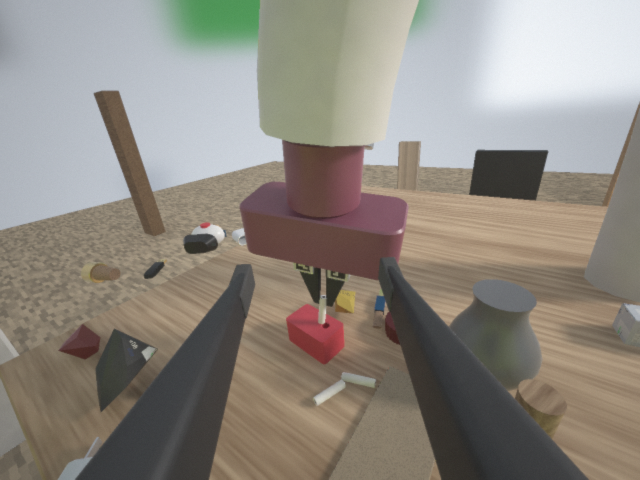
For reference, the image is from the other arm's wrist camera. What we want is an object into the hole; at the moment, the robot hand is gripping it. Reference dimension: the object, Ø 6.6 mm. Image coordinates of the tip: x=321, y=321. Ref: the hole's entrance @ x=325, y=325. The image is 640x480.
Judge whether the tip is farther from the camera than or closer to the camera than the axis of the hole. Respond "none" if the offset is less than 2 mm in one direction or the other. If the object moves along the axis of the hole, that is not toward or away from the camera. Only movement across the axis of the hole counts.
farther
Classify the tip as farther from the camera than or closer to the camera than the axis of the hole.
farther
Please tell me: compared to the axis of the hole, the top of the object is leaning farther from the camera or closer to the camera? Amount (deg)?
3° farther
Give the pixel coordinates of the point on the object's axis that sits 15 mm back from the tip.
x=322, y=308
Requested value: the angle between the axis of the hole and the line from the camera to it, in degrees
48
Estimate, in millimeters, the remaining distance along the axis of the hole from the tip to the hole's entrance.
1.6 mm
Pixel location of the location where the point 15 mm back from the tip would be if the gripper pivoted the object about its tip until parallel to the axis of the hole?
x=320, y=308
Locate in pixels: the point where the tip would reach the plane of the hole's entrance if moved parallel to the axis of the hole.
x=321, y=323
